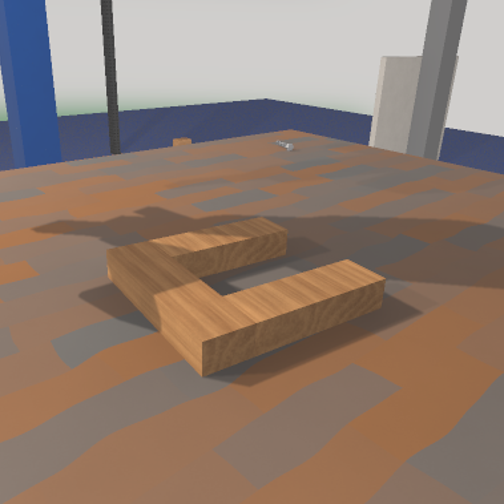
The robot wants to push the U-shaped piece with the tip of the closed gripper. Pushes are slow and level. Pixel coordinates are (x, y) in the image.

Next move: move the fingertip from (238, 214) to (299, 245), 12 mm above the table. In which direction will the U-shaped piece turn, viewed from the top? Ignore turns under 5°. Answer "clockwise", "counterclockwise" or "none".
clockwise
